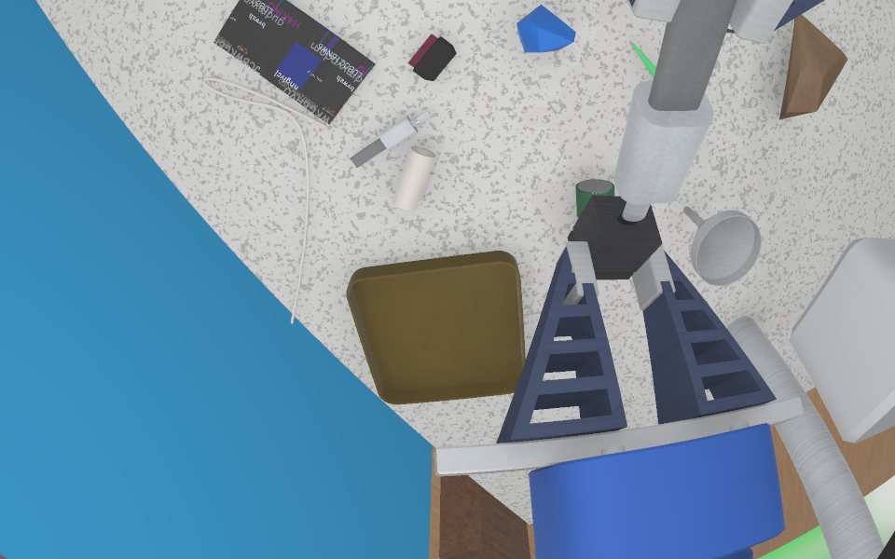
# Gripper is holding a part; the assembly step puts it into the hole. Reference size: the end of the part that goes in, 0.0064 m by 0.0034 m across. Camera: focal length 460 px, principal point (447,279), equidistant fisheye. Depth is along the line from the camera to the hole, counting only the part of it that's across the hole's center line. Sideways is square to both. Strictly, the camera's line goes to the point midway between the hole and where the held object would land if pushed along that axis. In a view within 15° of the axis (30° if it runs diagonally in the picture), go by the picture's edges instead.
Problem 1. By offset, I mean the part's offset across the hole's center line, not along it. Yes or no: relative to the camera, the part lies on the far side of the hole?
Yes
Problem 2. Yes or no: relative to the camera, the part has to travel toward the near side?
Yes
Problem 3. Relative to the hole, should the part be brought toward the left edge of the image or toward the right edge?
It should be brought toward the left edge.
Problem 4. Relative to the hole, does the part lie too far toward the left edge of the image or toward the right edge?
It lies too far toward the right edge.
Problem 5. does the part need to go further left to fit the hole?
yes
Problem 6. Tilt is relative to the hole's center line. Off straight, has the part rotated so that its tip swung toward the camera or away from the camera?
Away from the camera
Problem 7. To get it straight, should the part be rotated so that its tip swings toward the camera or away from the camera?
Toward the camera
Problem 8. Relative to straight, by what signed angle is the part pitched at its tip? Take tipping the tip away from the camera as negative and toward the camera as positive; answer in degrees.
-11°
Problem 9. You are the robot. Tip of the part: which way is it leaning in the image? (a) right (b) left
a
